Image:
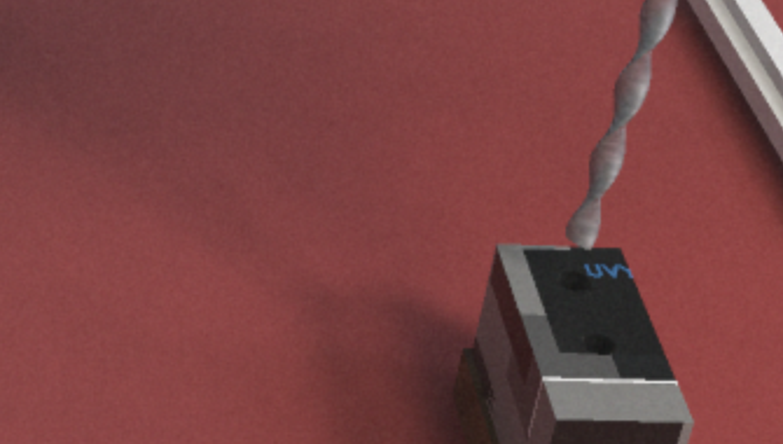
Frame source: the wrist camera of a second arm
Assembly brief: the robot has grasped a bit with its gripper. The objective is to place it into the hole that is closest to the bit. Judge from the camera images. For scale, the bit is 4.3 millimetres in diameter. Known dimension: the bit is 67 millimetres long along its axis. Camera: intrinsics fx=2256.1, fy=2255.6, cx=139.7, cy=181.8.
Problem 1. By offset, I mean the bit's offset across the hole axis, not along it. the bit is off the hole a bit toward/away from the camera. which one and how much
toward, 1.9 mm

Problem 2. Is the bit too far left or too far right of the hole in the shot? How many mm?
Left, 0.8 mm

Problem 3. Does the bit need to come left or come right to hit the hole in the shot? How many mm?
Right, 0.8 mm

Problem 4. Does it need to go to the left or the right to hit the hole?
right

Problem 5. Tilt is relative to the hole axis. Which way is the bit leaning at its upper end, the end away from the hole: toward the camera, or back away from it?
Back away from it

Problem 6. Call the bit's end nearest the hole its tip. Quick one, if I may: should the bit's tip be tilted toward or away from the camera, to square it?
Away

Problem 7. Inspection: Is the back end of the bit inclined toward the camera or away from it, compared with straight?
The back end is inclined 8° away from the camera.

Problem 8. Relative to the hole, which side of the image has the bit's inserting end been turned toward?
Left

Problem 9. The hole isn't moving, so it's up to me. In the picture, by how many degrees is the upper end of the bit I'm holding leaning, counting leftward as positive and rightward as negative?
-4°

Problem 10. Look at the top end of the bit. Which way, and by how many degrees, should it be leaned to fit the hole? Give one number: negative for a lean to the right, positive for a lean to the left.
+4°
